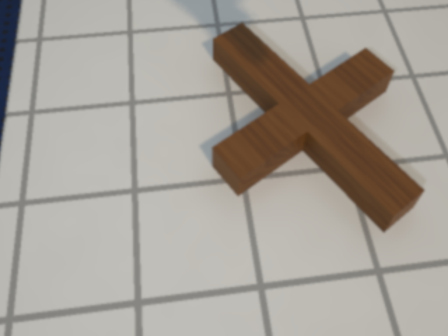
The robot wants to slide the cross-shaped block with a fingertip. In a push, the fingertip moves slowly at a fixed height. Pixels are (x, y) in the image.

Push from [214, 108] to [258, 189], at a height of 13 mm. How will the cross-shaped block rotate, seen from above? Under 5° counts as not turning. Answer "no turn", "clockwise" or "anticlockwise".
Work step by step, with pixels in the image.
In the image, it goes mostly down.
The center of mass is at [306, 117].
The push's line passes left of the center of mass.
Pushing down, left of the center of mass, turns it counterclockwise.
Answer: anticlockwise
